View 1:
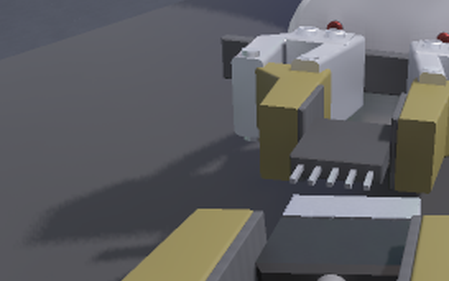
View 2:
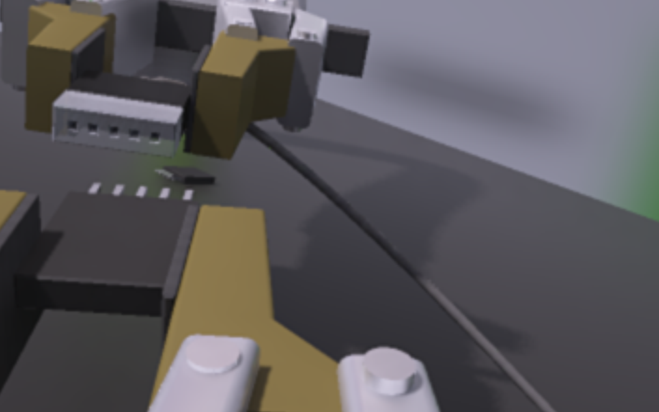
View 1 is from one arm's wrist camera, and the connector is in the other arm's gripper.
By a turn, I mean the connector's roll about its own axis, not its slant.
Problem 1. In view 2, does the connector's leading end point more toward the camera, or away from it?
Away

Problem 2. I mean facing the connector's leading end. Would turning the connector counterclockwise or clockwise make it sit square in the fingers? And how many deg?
0°

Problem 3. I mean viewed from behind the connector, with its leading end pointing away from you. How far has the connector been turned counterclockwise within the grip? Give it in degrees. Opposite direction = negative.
0
